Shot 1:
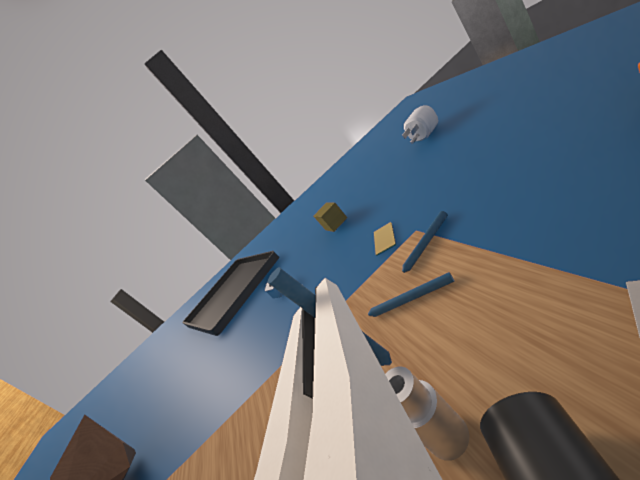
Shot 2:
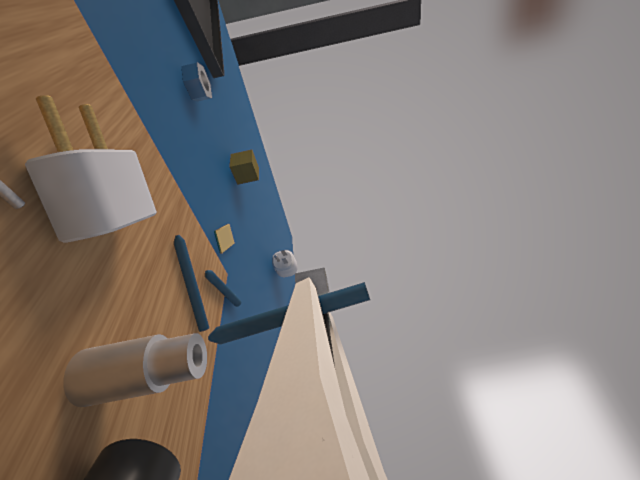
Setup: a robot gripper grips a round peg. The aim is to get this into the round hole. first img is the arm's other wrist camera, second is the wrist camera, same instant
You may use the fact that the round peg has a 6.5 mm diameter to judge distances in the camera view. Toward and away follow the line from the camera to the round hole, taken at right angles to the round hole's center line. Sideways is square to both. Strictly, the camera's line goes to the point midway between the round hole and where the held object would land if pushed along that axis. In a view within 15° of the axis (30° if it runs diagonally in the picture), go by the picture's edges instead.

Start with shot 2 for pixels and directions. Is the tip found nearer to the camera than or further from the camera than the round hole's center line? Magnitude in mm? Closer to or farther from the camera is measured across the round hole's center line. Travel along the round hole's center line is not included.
7.9 mm further
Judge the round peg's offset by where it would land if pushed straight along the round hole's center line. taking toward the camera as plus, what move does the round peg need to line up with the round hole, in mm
+7.9 mm
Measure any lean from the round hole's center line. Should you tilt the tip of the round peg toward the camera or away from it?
toward
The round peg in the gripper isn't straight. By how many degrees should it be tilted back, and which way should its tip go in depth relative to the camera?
5°, tip toward the camera
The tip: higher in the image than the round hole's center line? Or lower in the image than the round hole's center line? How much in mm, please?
4.9 mm higher
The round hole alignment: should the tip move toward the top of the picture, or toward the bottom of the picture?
down
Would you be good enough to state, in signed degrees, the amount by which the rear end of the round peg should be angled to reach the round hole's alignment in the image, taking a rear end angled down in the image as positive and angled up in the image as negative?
+5°
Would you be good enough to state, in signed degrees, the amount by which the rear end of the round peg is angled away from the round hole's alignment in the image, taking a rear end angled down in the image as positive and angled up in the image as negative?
-5°
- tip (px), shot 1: x=389, y=362
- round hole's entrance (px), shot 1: x=395, y=384
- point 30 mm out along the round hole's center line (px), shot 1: x=348, y=337
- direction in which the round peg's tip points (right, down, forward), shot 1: [0.71, 0.61, 0.34]
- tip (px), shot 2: x=209, y=338
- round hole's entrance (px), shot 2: x=197, y=355
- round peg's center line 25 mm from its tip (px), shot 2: x=273, y=319
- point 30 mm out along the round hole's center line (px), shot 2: x=284, y=338
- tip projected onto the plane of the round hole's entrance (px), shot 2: x=206, y=339
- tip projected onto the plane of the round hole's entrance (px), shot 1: x=391, y=364
